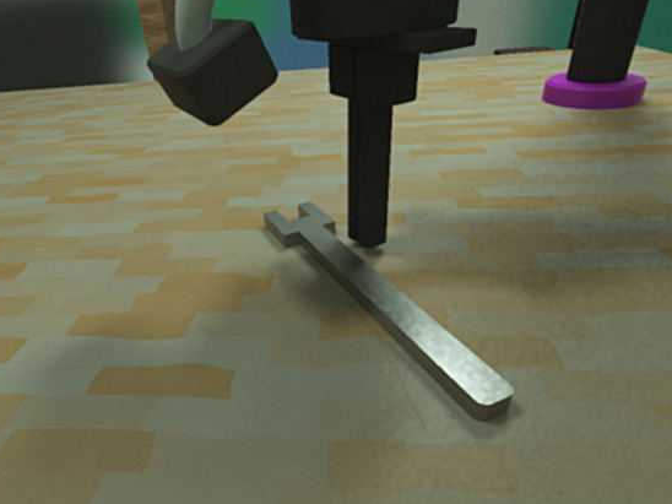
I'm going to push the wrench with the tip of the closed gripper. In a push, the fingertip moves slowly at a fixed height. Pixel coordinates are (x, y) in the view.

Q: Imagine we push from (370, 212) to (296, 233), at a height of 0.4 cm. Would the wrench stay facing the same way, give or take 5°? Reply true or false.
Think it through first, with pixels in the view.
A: In the view, it goes mostly left.
The center of mass is at (351, 272).
The push's line passes above the center of mass.
Pushing left, above the center of mass, turns it counterclockwise.
Answer: false
